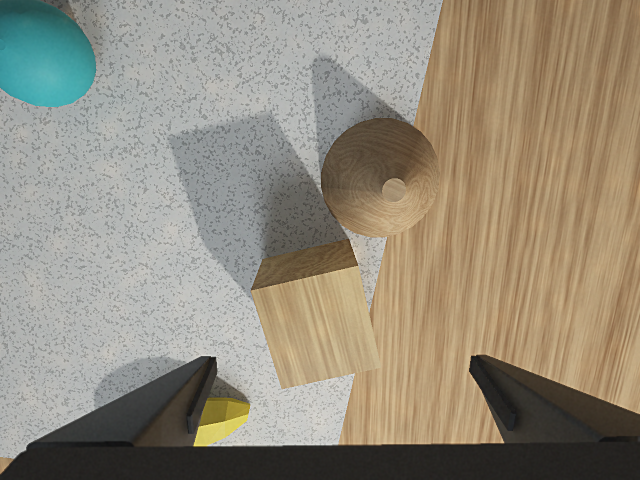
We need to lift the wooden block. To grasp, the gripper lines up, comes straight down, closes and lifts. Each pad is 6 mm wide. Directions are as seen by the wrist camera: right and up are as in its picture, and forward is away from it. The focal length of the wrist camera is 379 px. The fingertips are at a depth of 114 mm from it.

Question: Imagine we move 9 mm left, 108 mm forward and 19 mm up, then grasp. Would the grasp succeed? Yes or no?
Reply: Yes

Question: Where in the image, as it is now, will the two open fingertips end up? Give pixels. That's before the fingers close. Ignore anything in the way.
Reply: (252, 270) and (381, 270)
